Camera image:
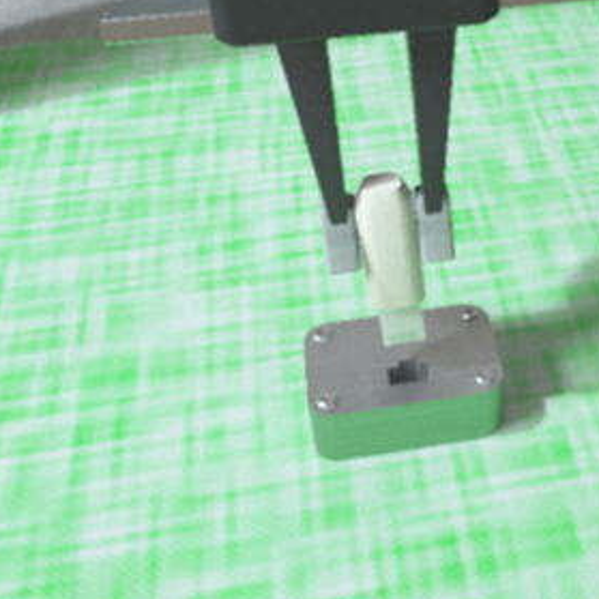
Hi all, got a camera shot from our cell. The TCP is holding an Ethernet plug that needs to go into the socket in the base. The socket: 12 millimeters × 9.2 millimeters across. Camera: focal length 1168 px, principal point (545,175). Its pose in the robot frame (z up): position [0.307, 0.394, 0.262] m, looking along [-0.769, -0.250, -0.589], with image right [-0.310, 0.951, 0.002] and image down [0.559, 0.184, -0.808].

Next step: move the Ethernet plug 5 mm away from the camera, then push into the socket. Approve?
No. That move goes the wrong way. Swing the Ethernet plug's back end 2 deg right and 2 deg toward the camera, pivoting on its leading end. Shift the Ethernet plug 5 mm toward the camera. Then slide it straight in.
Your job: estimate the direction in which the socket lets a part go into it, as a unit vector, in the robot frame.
[0.00, 0.00, -1.00]
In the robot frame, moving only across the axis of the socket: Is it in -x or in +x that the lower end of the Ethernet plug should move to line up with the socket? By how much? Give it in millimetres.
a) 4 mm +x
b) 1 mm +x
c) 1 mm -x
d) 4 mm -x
a
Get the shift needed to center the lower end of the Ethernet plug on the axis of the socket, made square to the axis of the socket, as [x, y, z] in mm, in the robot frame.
[4.1, 2.5, 0.0]
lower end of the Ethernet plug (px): (404,335)
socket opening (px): (409,373)
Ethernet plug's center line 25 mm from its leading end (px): (393,266)
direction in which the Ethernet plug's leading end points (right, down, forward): [0.05, 0.83, 0.56]
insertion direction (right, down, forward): [0.00, 0.81, 0.59]
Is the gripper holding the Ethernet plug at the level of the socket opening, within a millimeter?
no
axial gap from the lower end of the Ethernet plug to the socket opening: 11 mm
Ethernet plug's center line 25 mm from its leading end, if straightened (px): (397,268)
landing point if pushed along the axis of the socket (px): (406,362)
